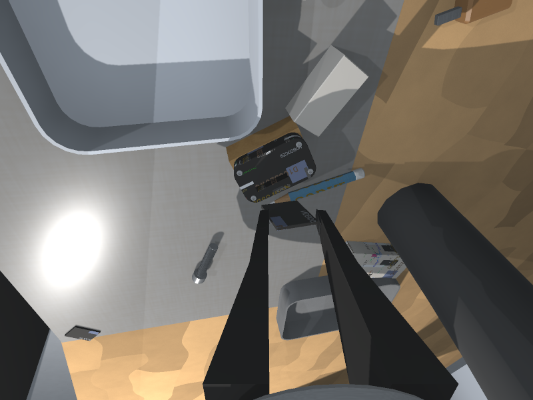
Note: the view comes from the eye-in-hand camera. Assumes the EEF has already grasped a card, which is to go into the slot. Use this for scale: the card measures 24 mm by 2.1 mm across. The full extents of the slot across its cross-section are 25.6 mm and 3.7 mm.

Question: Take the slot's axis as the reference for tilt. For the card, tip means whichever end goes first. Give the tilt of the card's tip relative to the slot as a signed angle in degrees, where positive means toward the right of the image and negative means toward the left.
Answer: -12°
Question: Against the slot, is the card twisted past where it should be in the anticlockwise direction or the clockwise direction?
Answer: clockwise
